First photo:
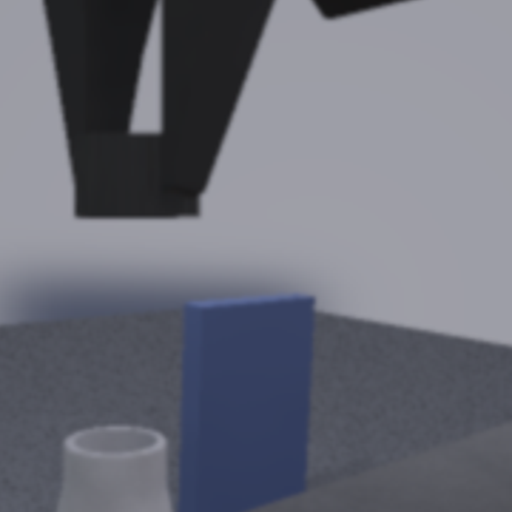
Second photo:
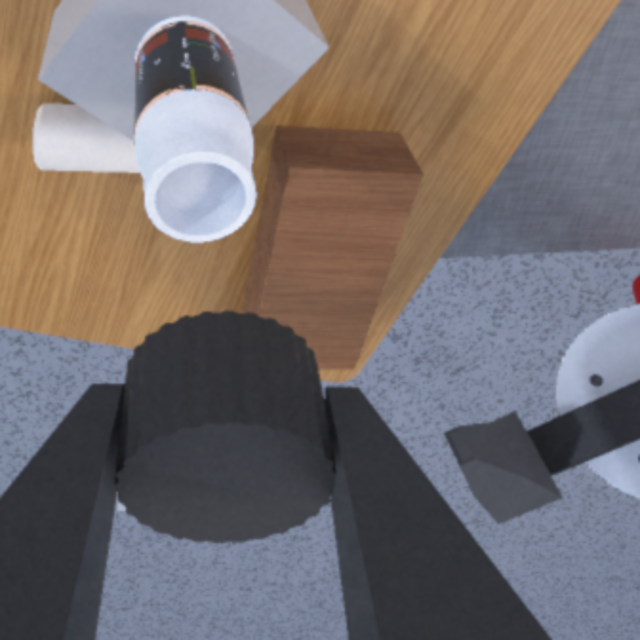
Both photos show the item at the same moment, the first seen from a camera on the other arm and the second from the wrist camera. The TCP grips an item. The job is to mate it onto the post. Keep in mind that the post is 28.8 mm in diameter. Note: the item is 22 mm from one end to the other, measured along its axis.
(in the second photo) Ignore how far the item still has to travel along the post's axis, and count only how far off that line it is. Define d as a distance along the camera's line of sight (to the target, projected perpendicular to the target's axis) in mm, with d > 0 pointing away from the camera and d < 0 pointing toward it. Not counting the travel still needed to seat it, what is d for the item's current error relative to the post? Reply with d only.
-7
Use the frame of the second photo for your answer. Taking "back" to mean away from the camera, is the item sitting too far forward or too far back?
too far forward
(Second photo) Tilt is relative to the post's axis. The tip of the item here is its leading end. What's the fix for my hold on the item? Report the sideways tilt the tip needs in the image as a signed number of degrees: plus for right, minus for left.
-4°
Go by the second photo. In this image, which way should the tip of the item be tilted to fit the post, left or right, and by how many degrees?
Left, 4 degrees
